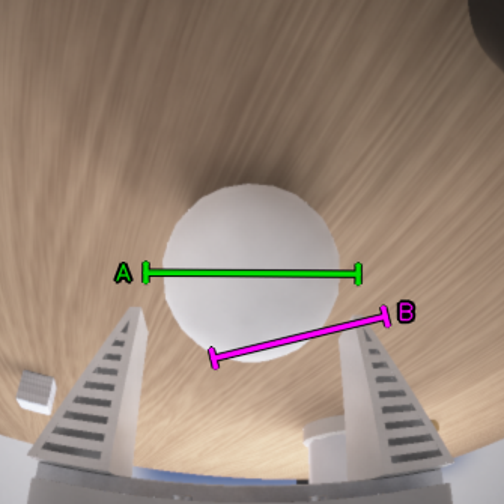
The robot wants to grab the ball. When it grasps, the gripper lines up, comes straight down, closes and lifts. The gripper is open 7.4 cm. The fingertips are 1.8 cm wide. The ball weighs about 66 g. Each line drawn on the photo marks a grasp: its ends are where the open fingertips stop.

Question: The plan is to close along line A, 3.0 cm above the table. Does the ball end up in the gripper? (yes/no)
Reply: yes
